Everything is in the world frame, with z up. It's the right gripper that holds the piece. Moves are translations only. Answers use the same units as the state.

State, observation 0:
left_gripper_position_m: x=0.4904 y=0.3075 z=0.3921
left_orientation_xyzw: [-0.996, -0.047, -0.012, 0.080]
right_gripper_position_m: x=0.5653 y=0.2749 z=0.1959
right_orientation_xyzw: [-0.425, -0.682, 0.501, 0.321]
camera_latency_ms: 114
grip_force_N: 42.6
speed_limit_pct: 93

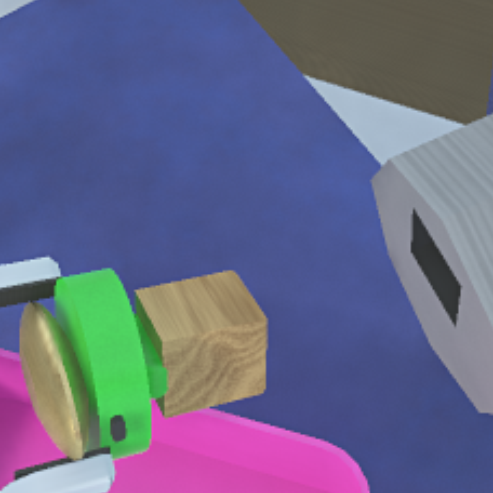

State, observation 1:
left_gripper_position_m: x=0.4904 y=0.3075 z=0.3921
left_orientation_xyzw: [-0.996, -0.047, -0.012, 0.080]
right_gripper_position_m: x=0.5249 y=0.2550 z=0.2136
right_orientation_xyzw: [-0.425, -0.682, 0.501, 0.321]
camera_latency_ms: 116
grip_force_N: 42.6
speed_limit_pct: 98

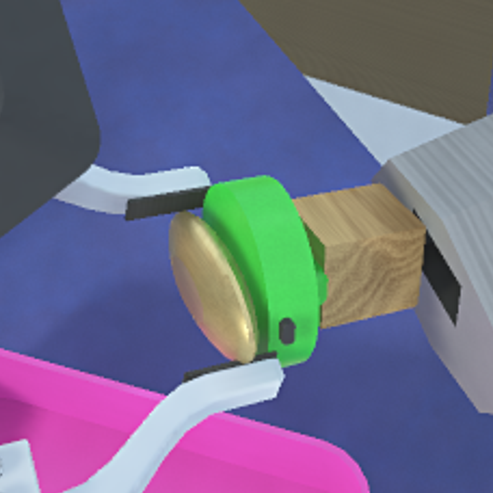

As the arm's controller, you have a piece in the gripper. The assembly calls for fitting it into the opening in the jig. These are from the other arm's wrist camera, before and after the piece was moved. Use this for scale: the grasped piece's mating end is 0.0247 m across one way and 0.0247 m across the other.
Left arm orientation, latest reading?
[-0.996, -0.047, -0.012, 0.080]
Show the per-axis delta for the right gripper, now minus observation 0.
x=-0.0404 y=-0.0199 z=0.0177
